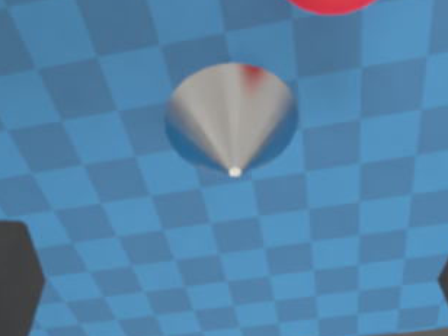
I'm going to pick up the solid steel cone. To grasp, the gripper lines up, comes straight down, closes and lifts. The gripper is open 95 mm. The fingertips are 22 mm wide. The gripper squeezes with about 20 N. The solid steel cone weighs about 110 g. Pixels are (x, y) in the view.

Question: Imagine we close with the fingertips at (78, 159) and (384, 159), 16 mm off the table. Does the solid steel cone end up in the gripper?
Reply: No
